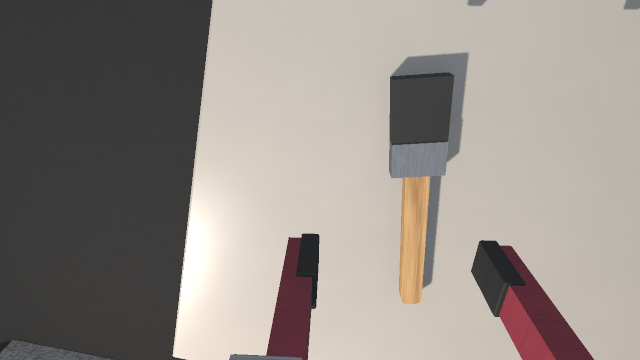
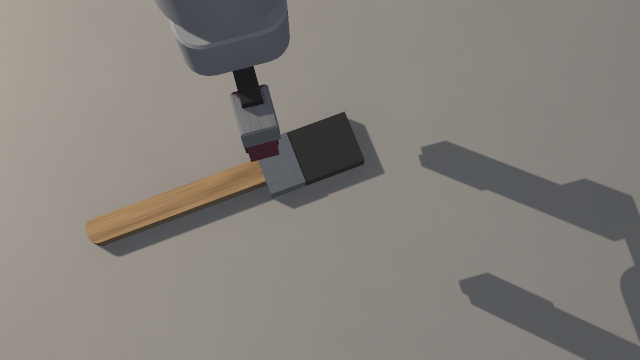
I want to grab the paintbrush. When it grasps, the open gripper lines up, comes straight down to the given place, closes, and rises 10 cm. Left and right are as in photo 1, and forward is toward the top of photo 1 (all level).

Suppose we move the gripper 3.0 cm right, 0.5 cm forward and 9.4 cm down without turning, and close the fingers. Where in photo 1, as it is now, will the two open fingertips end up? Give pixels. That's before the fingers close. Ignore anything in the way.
(365, 163) and (470, 167)

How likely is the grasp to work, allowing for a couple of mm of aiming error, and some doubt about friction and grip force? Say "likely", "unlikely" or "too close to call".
too close to call
